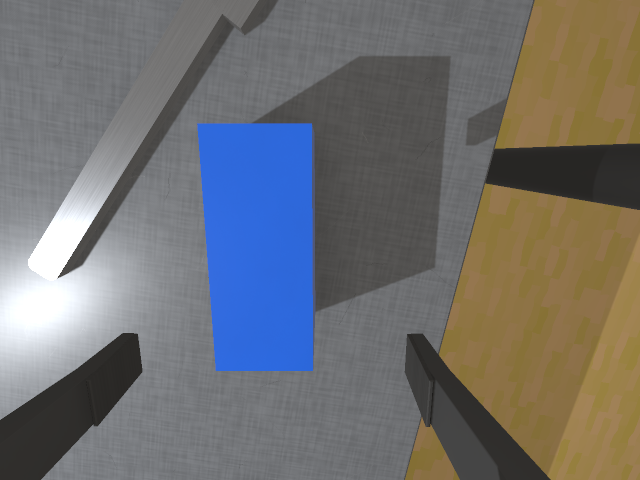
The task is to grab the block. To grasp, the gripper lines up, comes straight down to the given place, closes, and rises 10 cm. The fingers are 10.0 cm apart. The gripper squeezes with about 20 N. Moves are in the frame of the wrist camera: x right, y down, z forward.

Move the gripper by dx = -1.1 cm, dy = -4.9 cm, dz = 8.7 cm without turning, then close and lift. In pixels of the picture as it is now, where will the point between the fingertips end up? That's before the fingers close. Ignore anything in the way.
[273, 229]

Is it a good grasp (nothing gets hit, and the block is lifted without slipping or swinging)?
Yes
